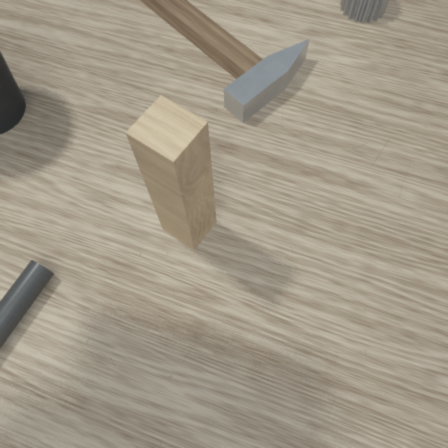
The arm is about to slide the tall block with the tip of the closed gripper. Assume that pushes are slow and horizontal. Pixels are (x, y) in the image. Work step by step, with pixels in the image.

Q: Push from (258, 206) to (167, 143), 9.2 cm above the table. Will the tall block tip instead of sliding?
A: Center of mass: (180, 186)
The push is 9.2 cm up, and the edge of the base is 1.3 cm past the center of mass.
Tipping takes table friction over about 0.1, and most tables have more.
Answer: Yes
